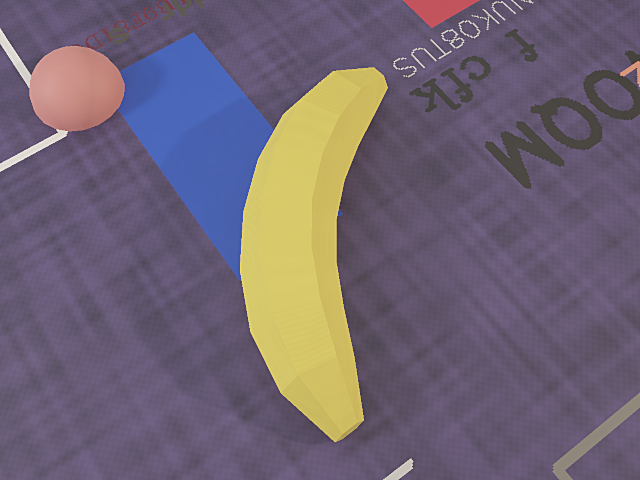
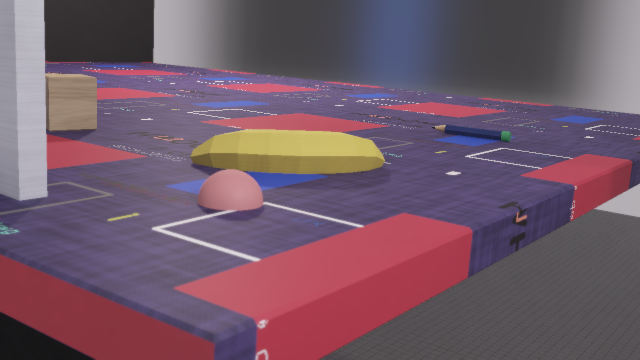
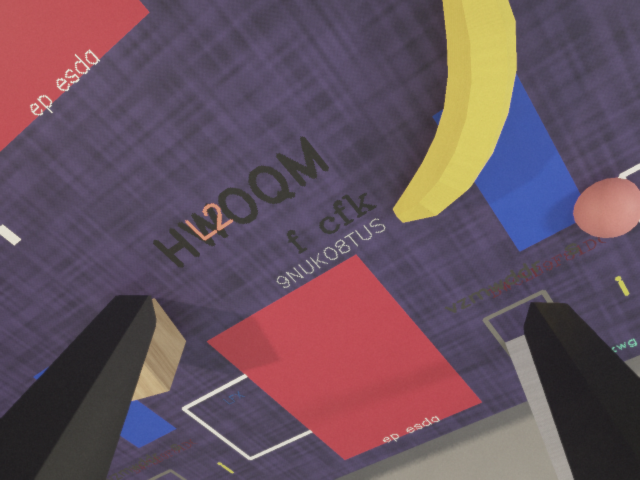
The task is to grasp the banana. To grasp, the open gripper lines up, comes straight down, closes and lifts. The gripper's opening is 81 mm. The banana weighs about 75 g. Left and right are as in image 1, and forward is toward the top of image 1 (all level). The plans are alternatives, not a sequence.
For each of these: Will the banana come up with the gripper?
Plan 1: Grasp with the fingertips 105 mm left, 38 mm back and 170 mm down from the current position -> No.
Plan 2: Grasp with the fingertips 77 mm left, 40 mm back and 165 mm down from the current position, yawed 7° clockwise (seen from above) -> No.
